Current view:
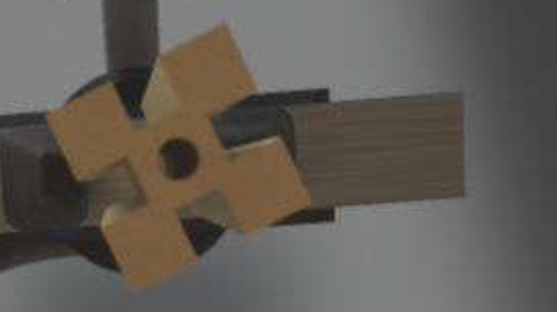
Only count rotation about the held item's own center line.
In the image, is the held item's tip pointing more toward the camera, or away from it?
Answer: toward

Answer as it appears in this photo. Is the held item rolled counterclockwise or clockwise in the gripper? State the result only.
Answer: counterclockwise

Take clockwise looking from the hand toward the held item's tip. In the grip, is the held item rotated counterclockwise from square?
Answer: no
